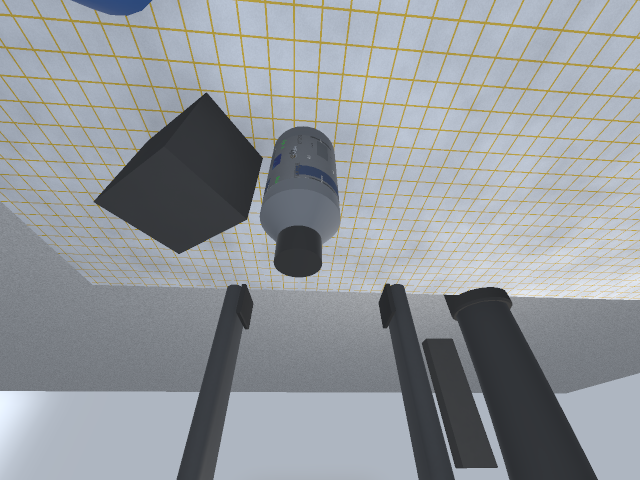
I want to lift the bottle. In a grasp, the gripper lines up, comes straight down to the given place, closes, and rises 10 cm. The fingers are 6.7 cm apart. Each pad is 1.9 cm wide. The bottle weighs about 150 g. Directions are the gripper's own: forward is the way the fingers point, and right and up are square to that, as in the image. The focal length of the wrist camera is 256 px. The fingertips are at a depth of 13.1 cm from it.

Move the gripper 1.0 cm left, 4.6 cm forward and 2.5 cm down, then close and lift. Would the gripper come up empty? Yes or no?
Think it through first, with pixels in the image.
Open fingertips: [253, 254] and [348, 254]
Their height above the table: 9.3 cm
Way in: clear.
The fingers overlap it by 2.4 cm from their tips.
They meet a corner or a slope.
That's too steep for friction to hold.
Answer: Yes
